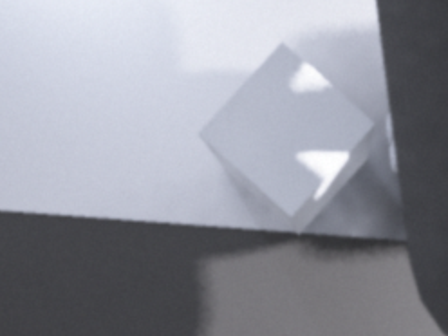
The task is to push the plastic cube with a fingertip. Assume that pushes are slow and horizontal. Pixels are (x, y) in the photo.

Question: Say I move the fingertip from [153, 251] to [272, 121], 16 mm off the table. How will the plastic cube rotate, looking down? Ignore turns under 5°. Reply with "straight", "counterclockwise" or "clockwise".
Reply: clockwise
